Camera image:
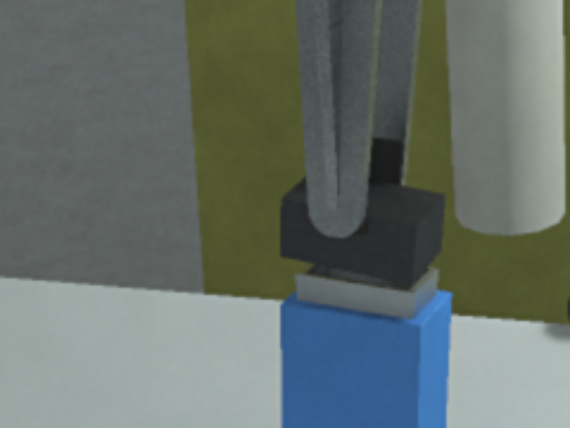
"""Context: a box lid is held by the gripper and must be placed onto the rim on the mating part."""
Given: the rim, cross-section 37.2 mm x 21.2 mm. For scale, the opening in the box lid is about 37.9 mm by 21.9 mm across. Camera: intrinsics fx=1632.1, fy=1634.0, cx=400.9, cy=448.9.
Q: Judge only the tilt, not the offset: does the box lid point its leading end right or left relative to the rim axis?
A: left
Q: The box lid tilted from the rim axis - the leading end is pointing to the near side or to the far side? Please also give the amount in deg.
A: 4° to the far side
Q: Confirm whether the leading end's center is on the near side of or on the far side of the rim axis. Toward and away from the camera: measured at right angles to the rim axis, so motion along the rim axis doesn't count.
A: near side
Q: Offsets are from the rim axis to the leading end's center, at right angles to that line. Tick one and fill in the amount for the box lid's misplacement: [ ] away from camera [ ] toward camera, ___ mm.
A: Toward camera, 5.0 mm
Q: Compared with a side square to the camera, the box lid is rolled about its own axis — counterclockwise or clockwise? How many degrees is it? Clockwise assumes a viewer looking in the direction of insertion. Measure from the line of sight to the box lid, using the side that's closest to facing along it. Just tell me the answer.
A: 20° clockwise
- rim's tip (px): (367, 271)
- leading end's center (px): (361, 254)
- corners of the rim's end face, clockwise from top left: (296, 273), (323, 250), (438, 268), (414, 293)
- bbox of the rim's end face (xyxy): [296, 250, 438, 293]
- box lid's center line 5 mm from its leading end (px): (362, 239)
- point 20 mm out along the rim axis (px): (368, 207)
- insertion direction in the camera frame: [-0.03, 0.88, 0.47]
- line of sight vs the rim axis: 68°
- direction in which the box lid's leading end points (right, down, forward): [-0.06, 0.85, 0.53]
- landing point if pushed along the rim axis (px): (360, 277)
